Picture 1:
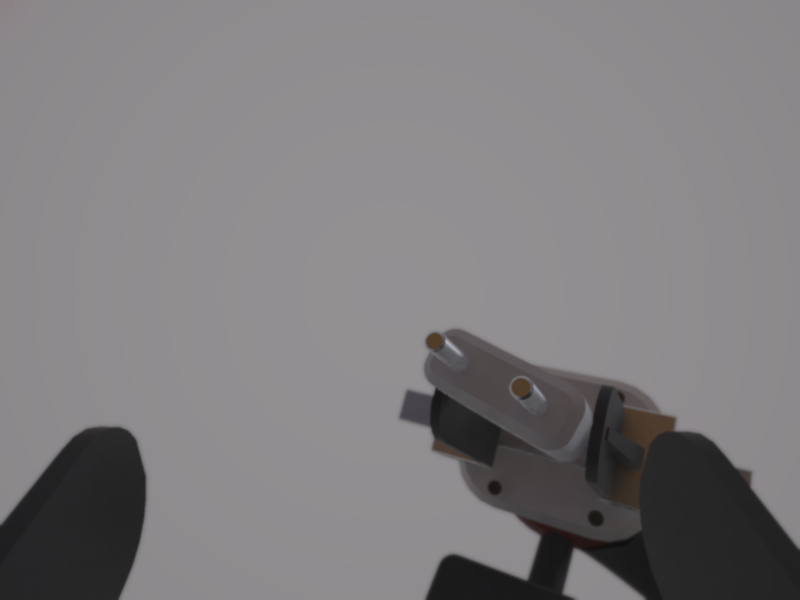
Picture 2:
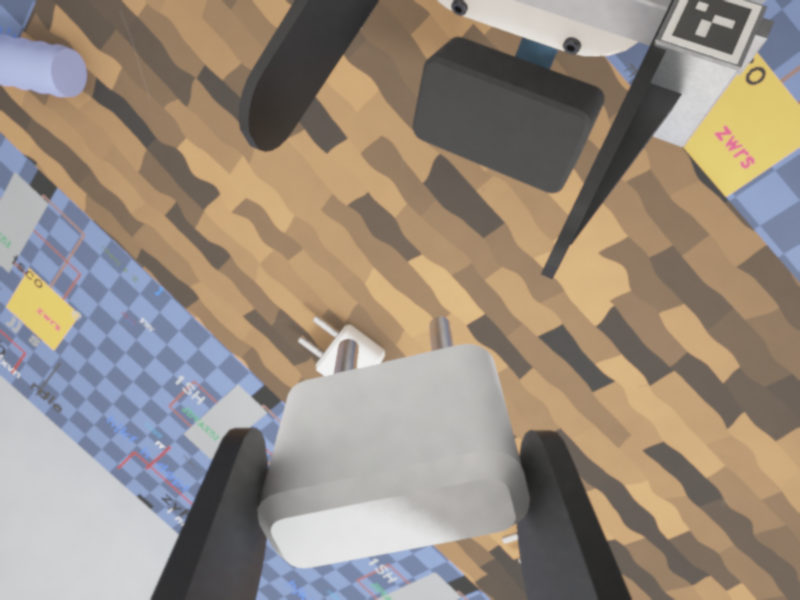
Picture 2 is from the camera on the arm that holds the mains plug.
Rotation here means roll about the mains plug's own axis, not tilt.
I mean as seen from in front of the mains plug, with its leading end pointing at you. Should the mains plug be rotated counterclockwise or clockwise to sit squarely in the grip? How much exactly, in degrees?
16.1° counterclockwise
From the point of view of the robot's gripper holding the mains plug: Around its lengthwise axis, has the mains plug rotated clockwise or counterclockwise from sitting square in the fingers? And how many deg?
16.1° counterclockwise
